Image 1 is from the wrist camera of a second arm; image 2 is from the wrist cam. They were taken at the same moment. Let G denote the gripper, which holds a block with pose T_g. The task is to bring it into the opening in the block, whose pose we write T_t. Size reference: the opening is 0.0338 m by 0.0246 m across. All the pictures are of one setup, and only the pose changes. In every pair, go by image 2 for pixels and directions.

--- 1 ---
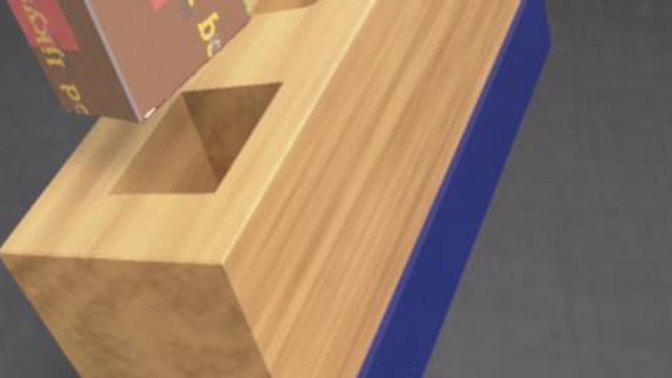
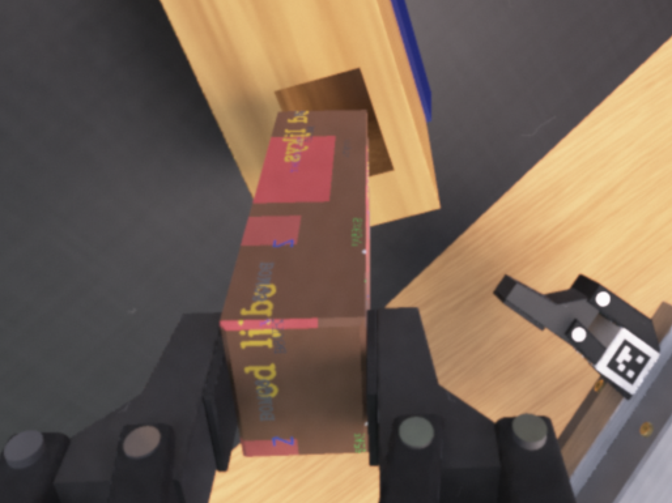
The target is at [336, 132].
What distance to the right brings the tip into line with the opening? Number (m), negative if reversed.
0.0019
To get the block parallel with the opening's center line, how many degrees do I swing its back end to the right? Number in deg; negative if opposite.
0
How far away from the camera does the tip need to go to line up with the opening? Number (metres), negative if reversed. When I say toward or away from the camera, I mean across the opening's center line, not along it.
-0.0010
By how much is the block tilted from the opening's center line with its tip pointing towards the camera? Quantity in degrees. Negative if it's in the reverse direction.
0
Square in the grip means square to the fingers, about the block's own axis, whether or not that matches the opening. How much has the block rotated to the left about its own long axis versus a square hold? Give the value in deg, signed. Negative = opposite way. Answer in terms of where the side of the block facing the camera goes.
0
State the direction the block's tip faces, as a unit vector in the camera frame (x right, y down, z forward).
[-0.04, -0.47, 0.88]

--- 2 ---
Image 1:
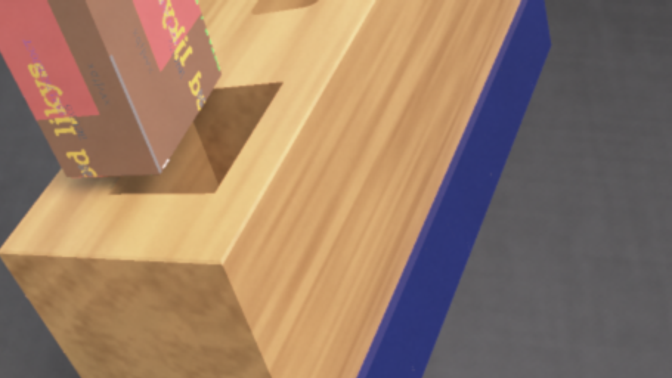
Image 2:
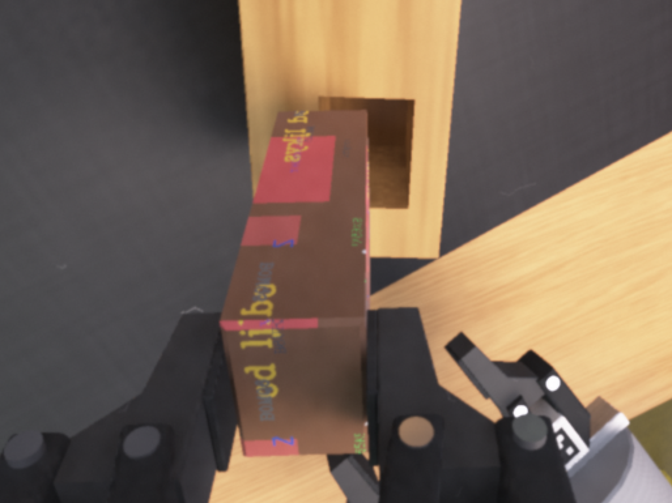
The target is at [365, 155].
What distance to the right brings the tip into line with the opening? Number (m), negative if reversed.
0.0101
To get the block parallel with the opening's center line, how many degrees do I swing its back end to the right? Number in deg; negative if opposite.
-1
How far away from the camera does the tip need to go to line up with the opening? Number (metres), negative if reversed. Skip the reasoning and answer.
-0.0017
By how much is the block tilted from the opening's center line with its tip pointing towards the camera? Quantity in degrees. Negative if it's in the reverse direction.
0
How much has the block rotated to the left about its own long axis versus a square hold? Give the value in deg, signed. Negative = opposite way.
0
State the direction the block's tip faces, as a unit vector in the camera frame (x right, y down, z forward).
[-0.04, -0.47, 0.88]

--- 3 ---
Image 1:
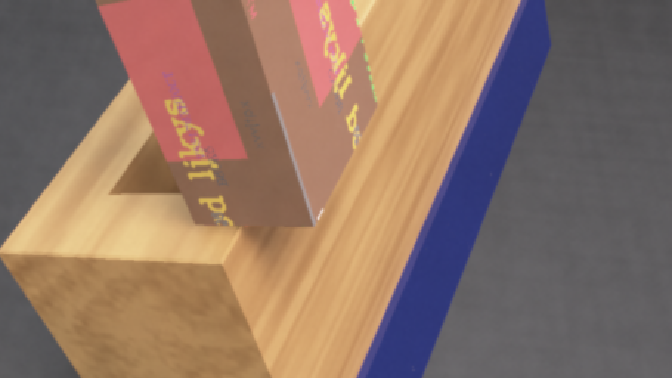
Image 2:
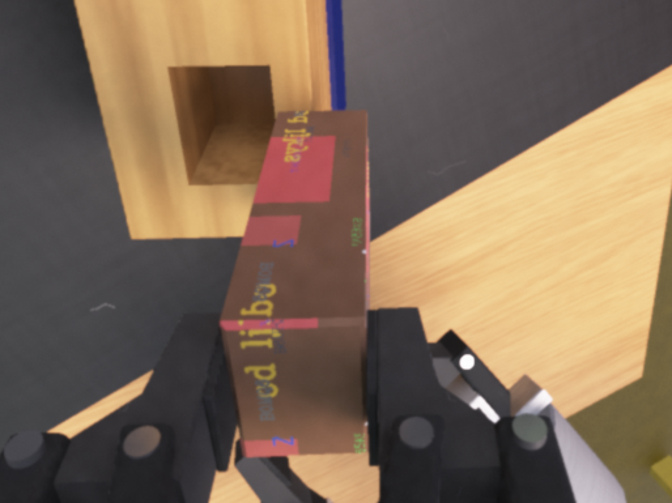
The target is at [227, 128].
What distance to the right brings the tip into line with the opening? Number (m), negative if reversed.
-0.0264
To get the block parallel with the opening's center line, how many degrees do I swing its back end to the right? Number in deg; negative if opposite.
0
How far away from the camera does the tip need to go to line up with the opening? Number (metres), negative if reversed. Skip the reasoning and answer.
-0.0031
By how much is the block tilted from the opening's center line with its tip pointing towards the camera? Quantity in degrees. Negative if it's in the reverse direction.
0
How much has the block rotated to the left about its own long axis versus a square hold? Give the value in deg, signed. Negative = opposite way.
0
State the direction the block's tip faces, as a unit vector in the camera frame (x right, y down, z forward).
[-0.04, -0.47, 0.88]
